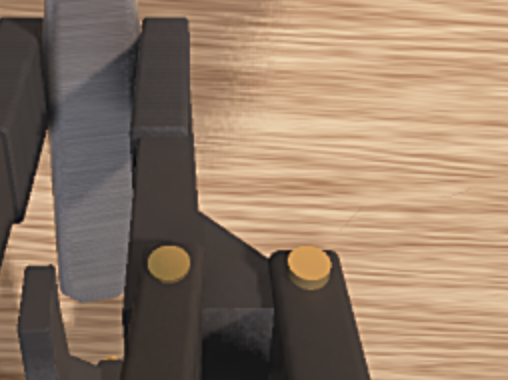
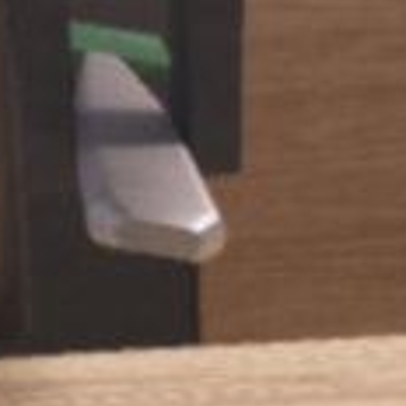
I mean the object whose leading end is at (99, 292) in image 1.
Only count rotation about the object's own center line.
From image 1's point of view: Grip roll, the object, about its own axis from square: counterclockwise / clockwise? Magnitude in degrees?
14° counterclockwise
